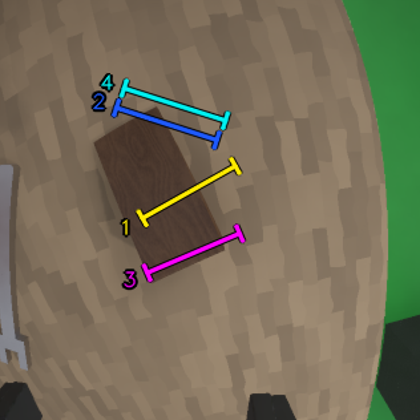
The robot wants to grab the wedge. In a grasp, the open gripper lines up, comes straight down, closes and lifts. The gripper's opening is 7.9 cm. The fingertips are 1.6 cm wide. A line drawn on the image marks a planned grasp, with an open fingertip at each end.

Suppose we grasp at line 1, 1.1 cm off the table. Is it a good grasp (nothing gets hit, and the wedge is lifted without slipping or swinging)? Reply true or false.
false
